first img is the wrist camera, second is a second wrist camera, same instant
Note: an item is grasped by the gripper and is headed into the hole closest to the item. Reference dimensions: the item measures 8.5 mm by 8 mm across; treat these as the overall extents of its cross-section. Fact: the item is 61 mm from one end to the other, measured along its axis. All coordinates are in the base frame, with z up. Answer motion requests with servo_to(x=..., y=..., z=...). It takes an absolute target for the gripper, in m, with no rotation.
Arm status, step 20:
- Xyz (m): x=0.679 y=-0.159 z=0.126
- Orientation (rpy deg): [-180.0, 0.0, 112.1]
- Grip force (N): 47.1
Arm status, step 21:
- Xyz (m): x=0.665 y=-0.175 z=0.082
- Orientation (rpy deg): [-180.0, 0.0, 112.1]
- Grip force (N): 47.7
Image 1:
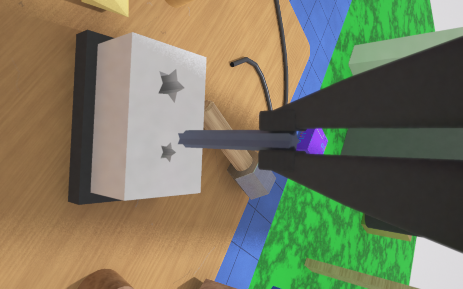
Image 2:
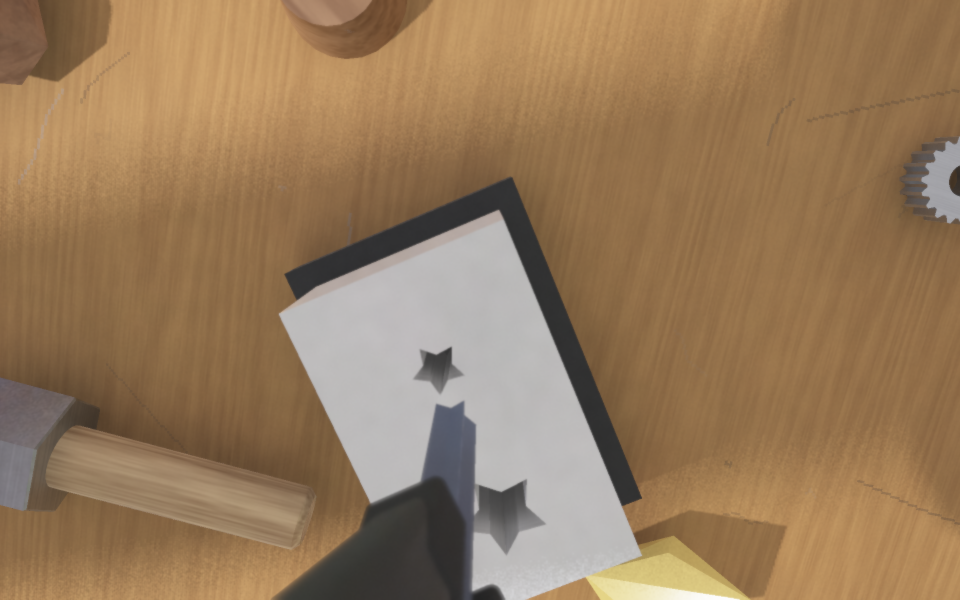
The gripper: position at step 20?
x=0.679 y=-0.159 z=0.126

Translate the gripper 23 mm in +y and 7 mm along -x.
servo_to(x=0.658, y=-0.152, z=0.082)
